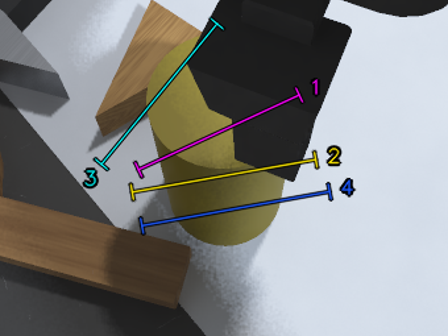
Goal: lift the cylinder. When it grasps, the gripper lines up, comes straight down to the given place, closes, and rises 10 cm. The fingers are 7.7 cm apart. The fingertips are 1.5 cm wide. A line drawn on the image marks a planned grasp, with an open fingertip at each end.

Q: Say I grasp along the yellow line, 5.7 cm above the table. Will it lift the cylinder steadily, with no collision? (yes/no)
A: yes
